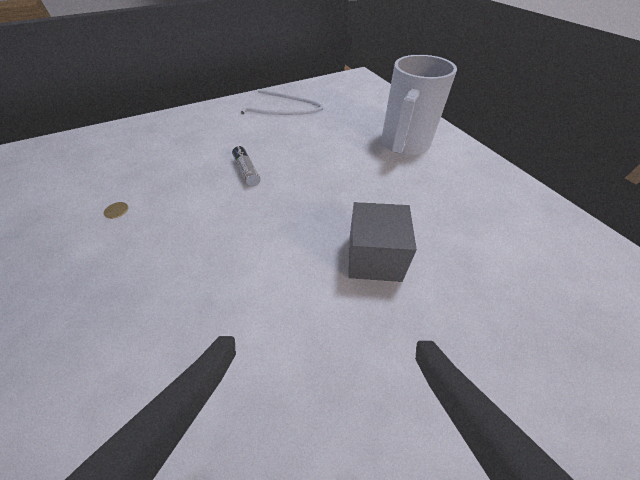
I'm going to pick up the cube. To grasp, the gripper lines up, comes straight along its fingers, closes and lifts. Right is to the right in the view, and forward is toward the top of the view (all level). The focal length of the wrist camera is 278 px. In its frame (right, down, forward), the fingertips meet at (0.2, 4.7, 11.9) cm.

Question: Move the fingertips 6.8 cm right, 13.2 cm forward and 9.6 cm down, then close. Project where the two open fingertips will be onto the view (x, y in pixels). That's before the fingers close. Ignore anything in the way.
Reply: (352, 242) and (430, 243)

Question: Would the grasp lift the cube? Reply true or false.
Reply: false
